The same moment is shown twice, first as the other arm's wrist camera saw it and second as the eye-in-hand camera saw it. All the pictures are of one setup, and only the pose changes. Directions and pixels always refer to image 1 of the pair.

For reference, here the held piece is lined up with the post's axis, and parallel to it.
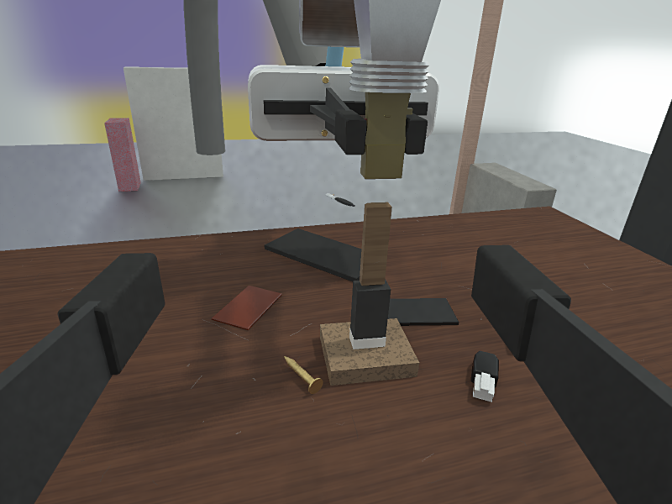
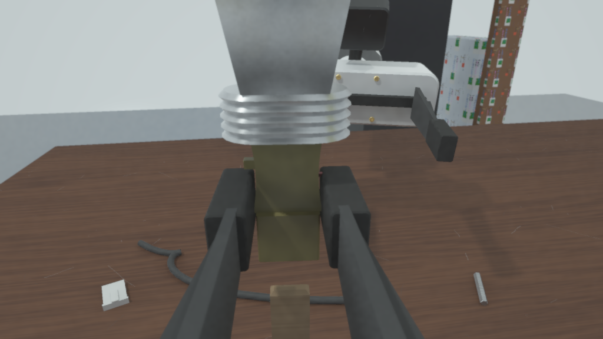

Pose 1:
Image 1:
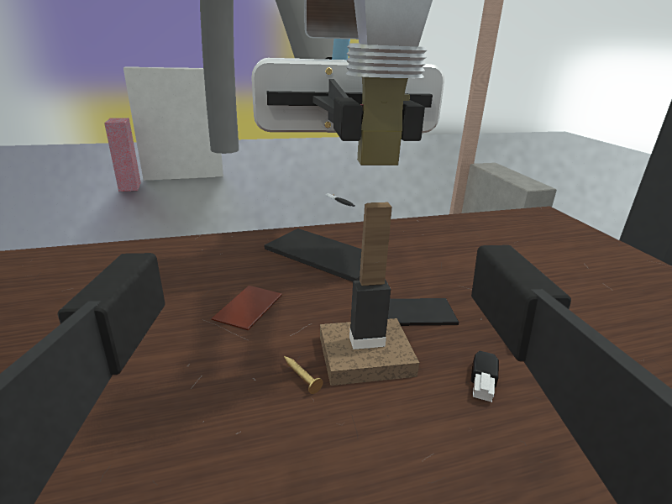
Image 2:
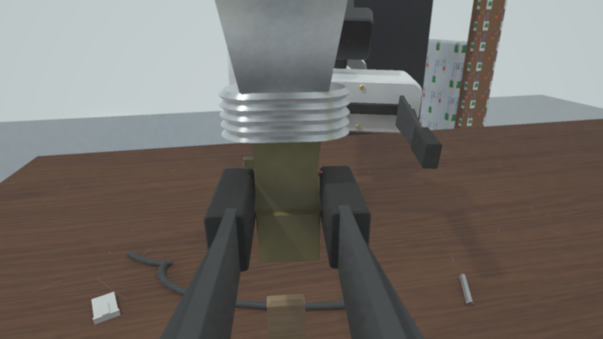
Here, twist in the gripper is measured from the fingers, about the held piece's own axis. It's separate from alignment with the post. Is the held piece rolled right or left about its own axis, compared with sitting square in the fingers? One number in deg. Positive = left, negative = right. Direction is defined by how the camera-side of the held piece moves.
0.0
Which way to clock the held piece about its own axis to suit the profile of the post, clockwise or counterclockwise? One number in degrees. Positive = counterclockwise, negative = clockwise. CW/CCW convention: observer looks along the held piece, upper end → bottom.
2.5
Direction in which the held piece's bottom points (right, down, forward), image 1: [-0.04, 0.89, 0.46]

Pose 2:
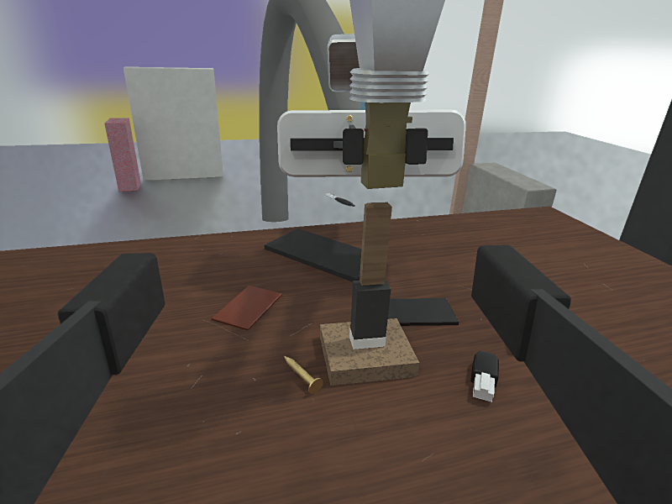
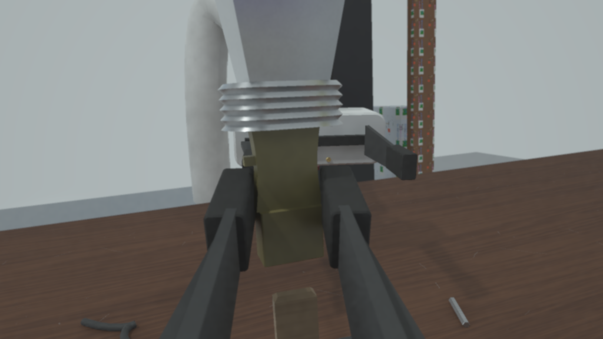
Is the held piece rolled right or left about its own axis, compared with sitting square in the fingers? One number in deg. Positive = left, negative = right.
-15.8
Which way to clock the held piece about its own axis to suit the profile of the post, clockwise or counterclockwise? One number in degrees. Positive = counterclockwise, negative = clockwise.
-5.3
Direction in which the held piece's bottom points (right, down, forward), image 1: [-0.02, 0.89, 0.45]
